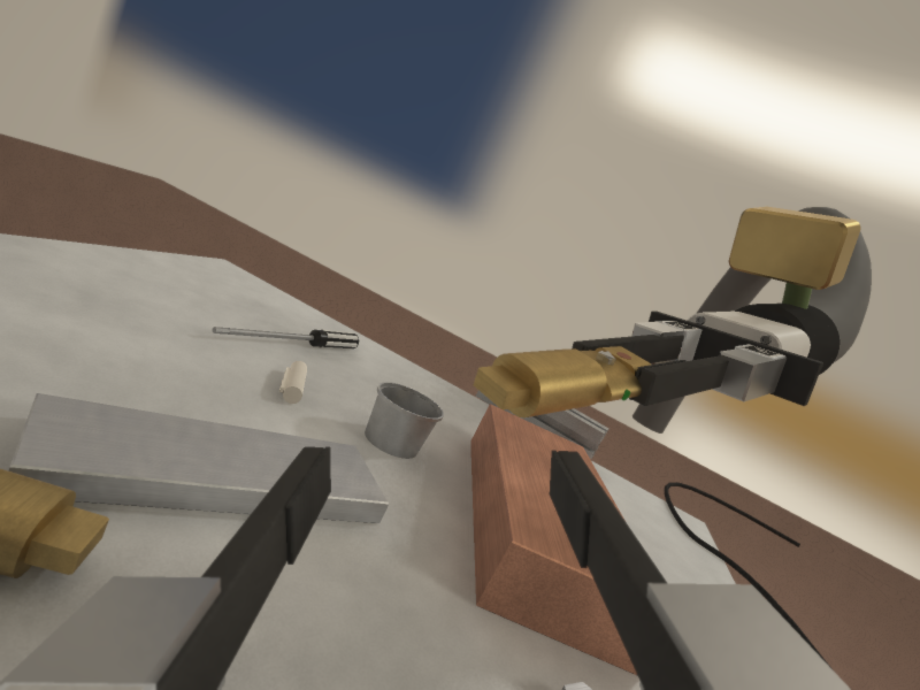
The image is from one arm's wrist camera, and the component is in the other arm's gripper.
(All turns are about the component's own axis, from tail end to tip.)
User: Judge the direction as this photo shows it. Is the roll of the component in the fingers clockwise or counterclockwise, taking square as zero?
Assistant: clockwise
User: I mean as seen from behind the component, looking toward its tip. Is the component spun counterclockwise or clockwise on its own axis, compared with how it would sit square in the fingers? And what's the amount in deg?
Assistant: counterclockwise, 8 degrees
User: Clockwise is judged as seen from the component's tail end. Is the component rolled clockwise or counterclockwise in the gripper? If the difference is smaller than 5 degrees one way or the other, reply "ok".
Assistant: counterclockwise
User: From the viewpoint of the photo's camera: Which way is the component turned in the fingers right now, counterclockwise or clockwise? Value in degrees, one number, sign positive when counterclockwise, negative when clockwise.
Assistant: -8
